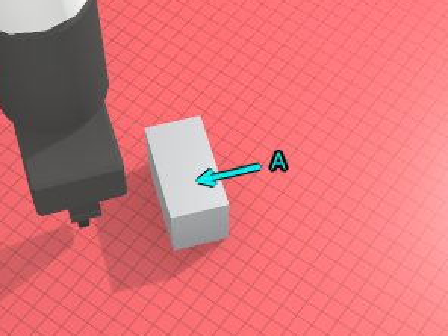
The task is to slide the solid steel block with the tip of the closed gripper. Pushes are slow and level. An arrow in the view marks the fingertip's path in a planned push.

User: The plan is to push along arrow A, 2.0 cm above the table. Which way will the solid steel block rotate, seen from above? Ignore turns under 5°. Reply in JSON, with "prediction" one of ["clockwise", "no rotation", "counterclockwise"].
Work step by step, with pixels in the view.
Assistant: The push goes from [258, 166] to [200, 180].
In the view, it goes mostly left.
The center of mass is at [186, 183].
The push's line passes through the center of mass.
Pushing left, through the center of mass, slides it with almost no turn.
Answer: {"prediction": "no rotation"}
